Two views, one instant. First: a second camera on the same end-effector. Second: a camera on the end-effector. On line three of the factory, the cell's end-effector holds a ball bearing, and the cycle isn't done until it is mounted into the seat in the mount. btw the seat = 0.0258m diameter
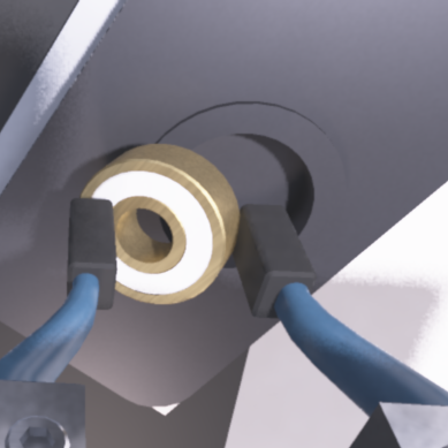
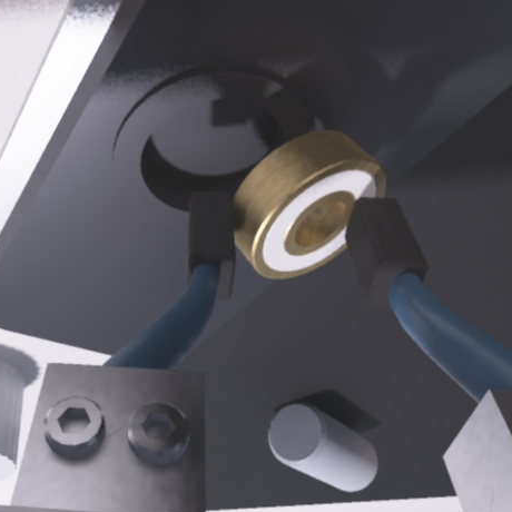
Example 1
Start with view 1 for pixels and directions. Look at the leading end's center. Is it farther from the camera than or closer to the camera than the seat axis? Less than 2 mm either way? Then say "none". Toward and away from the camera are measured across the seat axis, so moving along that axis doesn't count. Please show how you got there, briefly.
View 1: leading end at [162, 217], seat at [233, 205]
View 2: leading end at [292, 194], seat at [212, 161]
Let g be the gap along the axis, d the offset away from view 1's camera, and s the offset to the right in view 1
s ≈ -11.7 mm
In view 1 it looks -1.4 mm out along the axis: 0.42 g + 0.9 d + 0.12 s = -1.4
In view 2 it looks 8.3 mm out along the axis: 0.66 g - 0.75 d + 0.05 s = 8.3
Solving: g = 8.8 mm, d = -4.1 mm
Answer: Closer

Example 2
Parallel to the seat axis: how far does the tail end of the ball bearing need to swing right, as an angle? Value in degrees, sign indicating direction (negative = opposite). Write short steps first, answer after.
Leading end at [162, 217]
10 mm back along its center line: [138, 241]
If it were straight, that would be at [163, 244]
The difference has a component of 23.9 px left
At about 6.69 px/mm, that's 23.9 / 6.69 = 3.6 mm
Its tail end leans asin(3.6 / 10) = 21° that way, so its leading end points right
Answer: 21
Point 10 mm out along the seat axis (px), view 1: [240, 230]
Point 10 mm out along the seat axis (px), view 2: [220, 201]
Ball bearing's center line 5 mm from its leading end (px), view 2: [309, 213]
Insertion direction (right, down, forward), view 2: [-0.04, -0.78, 0.63]
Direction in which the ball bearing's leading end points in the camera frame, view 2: [-0.40, -0.69, 0.60]
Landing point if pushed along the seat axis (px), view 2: [281, 160]
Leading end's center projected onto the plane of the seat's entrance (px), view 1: [162, 196]

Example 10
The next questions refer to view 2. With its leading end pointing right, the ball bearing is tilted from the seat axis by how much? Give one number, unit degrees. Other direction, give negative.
-21

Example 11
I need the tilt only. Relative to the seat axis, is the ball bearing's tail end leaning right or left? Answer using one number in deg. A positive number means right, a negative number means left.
21

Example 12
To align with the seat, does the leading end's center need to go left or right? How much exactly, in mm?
11.6 mm left

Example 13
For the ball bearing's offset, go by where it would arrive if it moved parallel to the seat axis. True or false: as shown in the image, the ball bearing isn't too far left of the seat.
True
